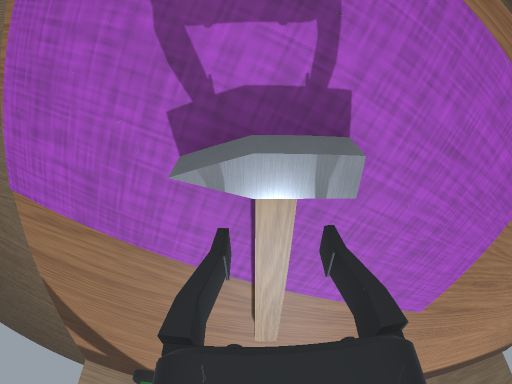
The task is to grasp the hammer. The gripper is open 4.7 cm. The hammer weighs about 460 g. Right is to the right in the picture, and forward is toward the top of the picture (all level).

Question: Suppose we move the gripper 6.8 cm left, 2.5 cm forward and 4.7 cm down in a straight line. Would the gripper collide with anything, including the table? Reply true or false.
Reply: true
